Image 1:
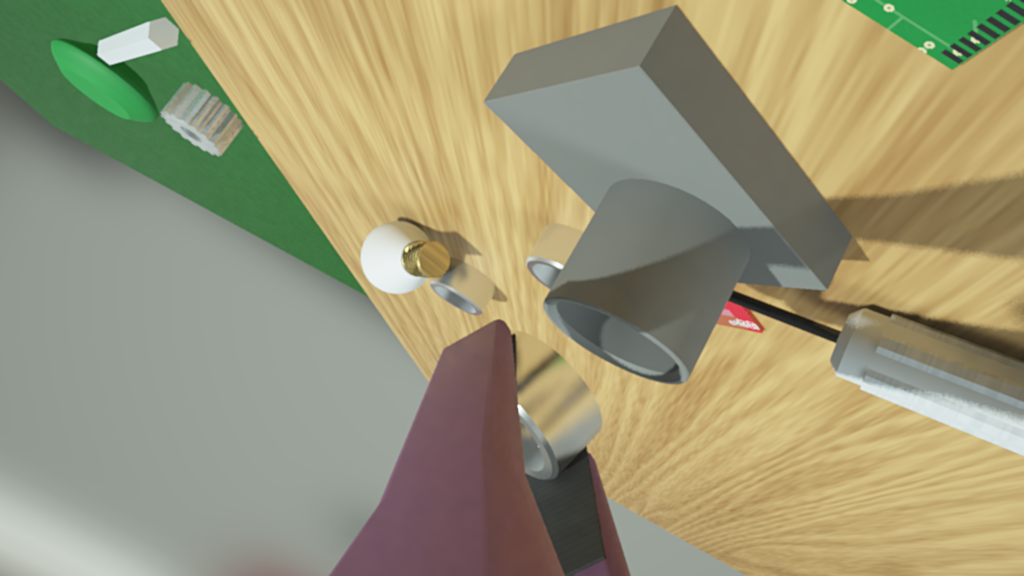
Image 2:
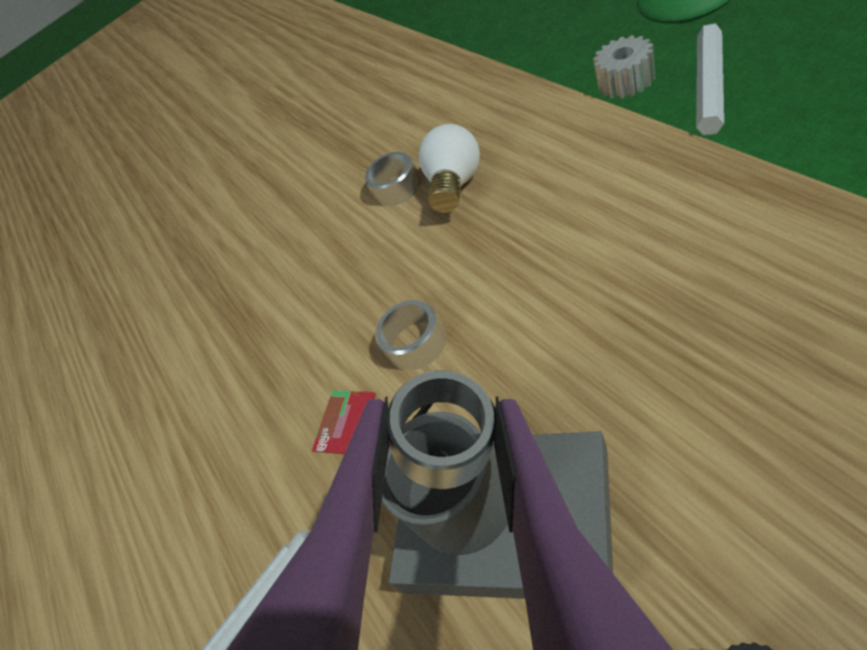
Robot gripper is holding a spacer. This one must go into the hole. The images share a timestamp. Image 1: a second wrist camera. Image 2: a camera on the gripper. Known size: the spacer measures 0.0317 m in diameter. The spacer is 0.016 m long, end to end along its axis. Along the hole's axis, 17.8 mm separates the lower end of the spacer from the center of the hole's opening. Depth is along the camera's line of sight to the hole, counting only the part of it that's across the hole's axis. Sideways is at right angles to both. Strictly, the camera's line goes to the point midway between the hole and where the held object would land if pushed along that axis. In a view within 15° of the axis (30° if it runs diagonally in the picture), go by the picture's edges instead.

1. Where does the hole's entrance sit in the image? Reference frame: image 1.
[613, 342]
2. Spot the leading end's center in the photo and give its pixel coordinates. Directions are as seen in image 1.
[549, 384]
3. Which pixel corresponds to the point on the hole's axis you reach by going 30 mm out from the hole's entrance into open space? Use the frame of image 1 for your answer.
[554, 450]
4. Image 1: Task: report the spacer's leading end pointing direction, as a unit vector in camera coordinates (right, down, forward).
[0.69, -0.59, 0.43]
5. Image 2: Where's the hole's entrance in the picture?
[430, 464]
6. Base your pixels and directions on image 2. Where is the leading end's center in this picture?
[441, 438]
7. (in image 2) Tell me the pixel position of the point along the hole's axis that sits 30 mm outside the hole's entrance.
[394, 424]
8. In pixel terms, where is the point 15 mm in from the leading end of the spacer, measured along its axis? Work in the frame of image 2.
[441, 417]
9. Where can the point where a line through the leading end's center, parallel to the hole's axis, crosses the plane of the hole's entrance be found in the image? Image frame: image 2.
[459, 461]
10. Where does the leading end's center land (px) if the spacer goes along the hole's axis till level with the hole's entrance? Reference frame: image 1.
[585, 320]
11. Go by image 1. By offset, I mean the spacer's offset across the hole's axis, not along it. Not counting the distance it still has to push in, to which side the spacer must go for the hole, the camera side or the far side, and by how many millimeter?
To the far side, 6 mm.
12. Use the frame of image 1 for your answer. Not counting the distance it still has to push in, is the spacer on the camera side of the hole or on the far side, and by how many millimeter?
On the camera side, 6 mm.
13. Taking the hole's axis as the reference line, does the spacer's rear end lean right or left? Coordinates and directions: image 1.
Left
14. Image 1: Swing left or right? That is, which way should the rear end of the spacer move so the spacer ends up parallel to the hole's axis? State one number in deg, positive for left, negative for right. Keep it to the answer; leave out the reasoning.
-15
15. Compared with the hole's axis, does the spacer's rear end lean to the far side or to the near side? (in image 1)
Near side
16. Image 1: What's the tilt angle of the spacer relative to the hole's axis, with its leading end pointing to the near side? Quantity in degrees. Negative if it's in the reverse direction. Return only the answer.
-13
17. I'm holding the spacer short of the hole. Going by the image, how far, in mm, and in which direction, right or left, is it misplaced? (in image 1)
8 mm, left
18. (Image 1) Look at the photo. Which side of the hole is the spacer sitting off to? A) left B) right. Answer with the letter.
A
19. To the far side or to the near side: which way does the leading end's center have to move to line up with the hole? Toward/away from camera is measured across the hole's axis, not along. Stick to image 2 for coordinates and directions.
Far side
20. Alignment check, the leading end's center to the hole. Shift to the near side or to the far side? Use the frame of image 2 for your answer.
Far side
